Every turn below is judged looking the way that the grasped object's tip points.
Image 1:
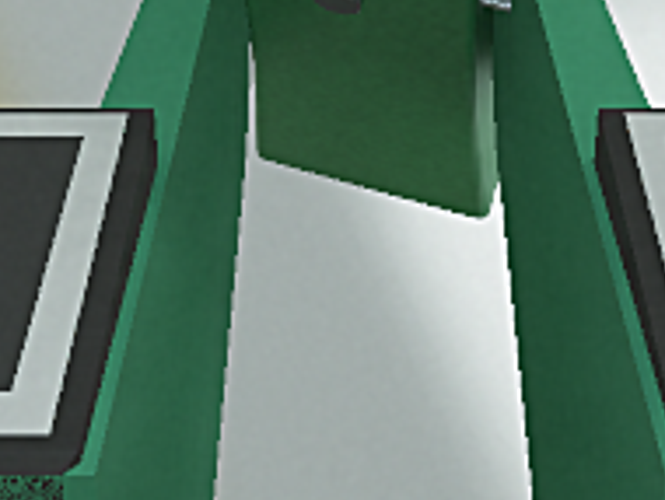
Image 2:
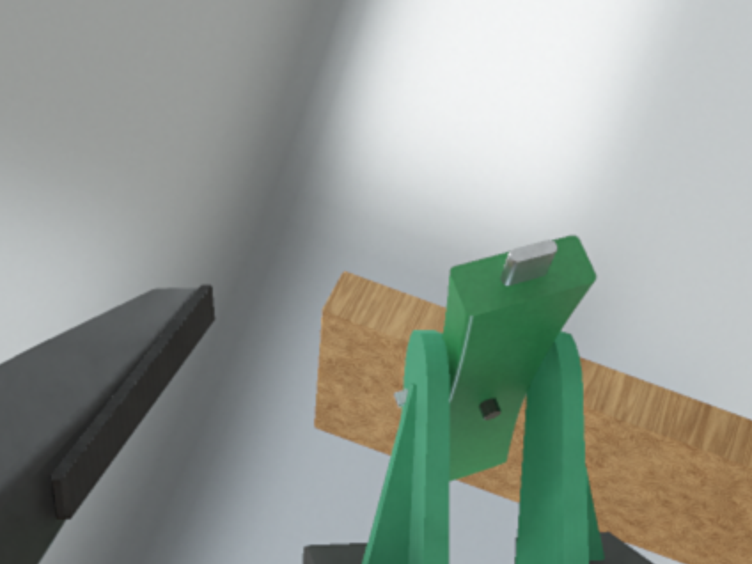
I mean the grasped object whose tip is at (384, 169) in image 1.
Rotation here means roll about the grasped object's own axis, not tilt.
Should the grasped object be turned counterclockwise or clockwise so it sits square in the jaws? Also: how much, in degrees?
16 degrees counterclockwise
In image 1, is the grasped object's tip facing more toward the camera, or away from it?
Away
